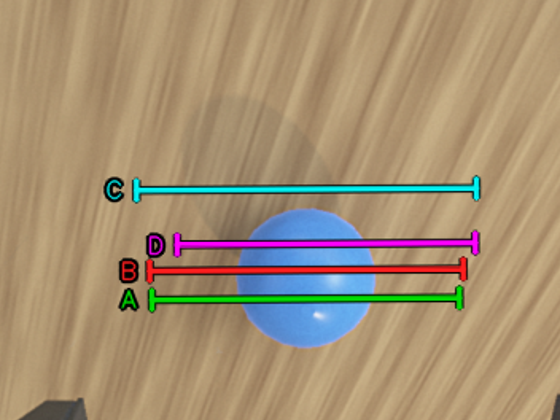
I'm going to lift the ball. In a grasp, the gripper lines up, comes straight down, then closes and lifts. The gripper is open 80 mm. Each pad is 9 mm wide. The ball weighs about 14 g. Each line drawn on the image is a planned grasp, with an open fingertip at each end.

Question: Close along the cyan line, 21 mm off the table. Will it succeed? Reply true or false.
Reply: false
